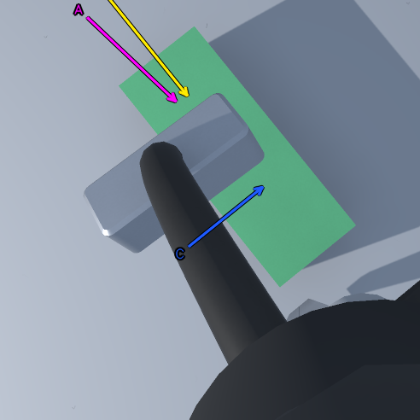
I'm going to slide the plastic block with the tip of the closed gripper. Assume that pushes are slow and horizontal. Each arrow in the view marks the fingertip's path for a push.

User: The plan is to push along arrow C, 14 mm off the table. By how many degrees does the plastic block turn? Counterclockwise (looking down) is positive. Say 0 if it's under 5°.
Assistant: 23
